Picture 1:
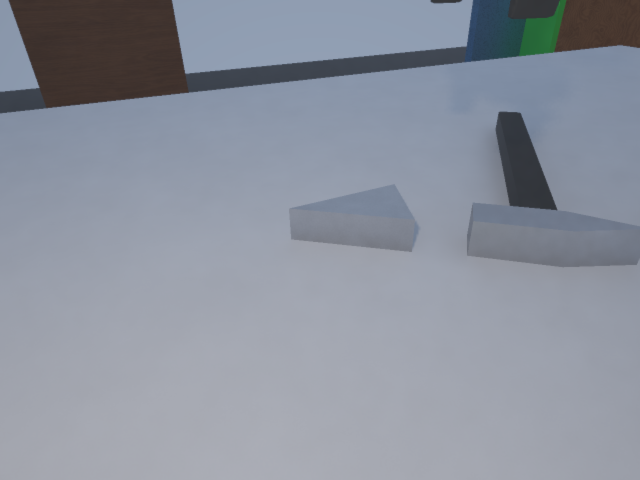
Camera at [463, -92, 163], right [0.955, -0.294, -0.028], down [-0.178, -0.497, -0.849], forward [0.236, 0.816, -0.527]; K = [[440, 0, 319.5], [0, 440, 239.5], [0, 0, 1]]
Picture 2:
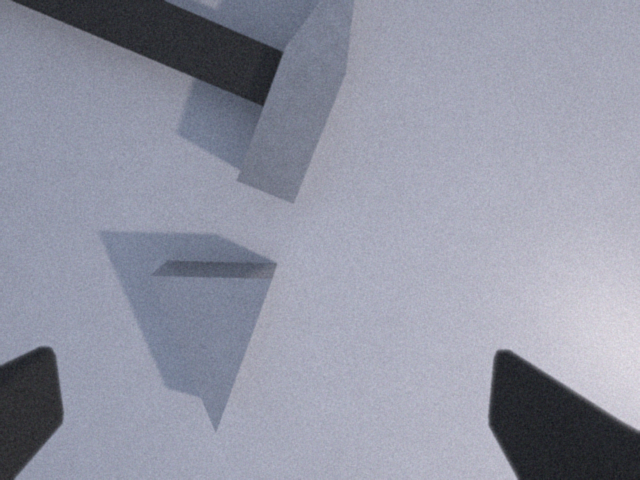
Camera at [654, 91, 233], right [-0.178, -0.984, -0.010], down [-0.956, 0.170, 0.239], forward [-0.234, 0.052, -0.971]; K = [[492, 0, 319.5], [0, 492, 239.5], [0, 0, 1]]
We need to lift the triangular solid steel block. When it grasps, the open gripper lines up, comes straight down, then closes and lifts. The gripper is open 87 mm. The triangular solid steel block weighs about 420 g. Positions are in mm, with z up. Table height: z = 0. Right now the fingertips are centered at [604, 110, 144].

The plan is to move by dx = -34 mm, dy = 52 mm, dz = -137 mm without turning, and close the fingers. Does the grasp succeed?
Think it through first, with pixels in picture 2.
Open fingertips: [125, 316] and [301, 317]
Their height above the table: 7 mm
Way in: clear.
The fingers overlap it by 17 mm from their tips.
Width at the pads: 41 mm
Once gripped, the pads press on it about 20° from head-on.
Weight: about 420 g
Center of mass: [218, 321], 1 mm horizontally from the middle of where it's gripped
The pads can hold that.
Answer: Yes.
